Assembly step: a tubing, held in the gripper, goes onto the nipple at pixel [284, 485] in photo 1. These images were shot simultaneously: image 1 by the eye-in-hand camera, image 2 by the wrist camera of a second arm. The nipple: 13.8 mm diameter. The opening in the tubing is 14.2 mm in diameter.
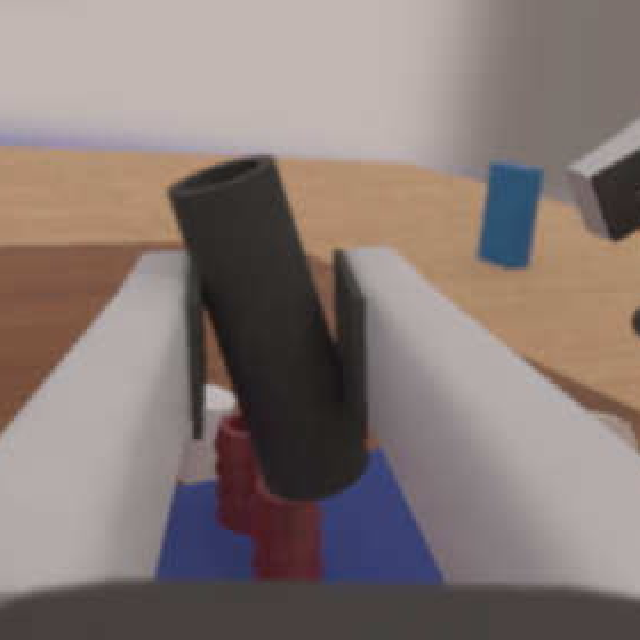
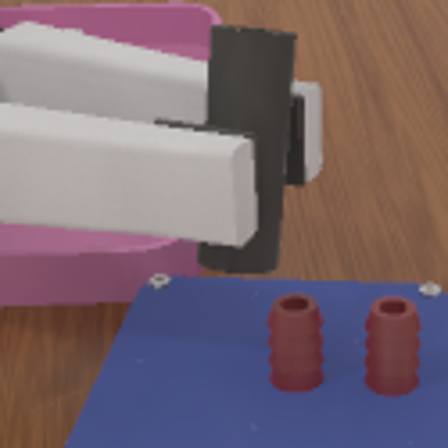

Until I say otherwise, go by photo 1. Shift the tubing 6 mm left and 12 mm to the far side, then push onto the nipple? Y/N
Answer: No. Tilt the tubing's rear end 15 degrees right, pivoting on its leading end. Then make that move, and guide it straight on.
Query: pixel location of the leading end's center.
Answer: (316, 466)
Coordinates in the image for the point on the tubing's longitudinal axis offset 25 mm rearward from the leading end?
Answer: (273, 334)
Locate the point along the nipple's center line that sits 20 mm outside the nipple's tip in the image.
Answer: (281, 386)
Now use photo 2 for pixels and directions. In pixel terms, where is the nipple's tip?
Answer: (294, 304)
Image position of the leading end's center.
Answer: (238, 264)
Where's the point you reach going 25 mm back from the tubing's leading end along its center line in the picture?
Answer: (245, 159)
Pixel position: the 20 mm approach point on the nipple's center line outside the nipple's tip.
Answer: (292, 231)
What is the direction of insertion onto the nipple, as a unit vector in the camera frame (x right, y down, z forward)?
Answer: [-0.01, 0.86, 0.51]
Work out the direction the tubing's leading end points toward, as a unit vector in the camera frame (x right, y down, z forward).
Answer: [-0.10, 0.96, 0.28]
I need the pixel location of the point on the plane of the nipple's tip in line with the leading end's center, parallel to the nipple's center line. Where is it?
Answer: (240, 304)
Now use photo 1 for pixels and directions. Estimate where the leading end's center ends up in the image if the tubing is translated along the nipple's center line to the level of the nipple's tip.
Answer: (318, 526)
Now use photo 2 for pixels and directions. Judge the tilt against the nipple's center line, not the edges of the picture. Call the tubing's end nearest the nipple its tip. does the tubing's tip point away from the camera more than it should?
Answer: no
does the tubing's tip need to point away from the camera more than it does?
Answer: yes
